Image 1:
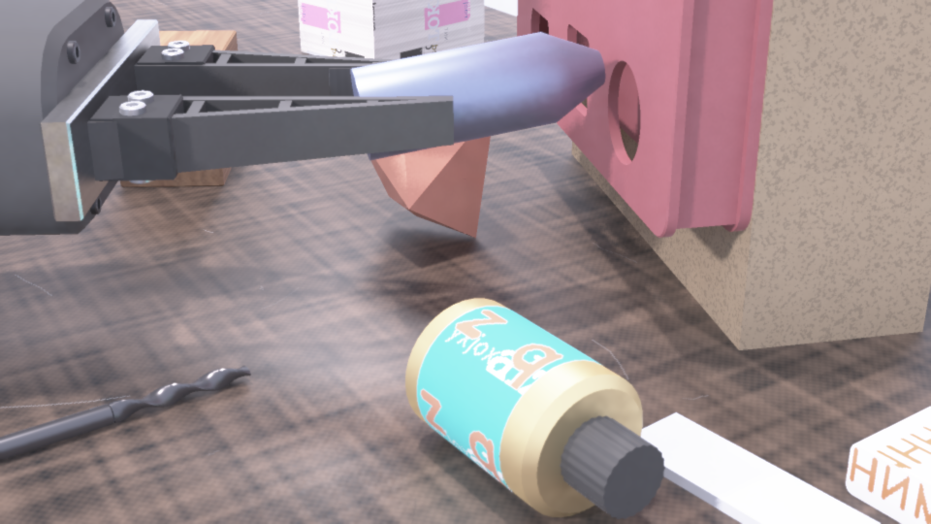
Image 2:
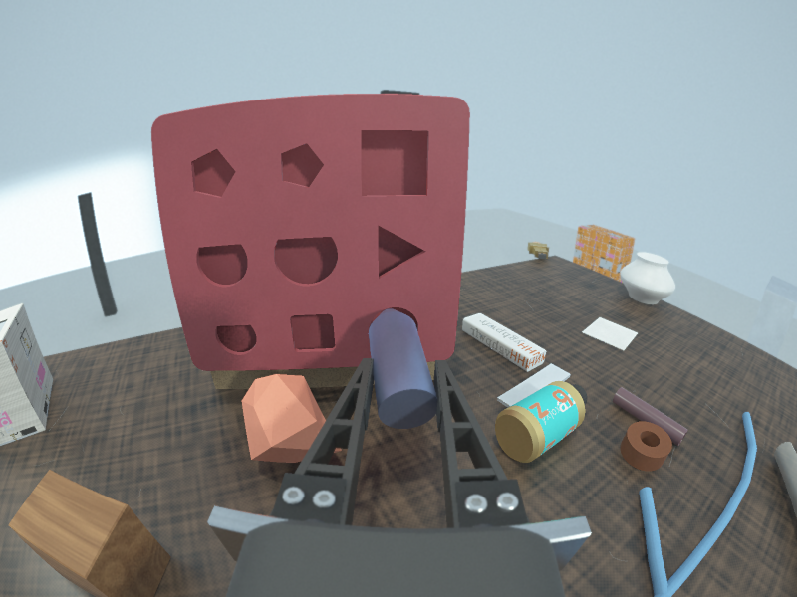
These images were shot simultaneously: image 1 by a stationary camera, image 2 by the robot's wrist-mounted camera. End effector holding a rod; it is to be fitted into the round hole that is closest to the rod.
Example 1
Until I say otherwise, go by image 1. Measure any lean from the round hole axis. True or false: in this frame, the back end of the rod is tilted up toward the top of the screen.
False

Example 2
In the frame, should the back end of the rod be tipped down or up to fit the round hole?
up

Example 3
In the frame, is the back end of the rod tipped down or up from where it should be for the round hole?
down

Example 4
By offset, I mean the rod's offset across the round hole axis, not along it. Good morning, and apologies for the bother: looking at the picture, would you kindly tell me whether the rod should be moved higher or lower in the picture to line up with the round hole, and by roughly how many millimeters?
Lower, by 11.4 mm

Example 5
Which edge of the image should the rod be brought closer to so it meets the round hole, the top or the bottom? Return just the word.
bottom

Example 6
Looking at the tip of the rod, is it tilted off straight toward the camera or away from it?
Toward
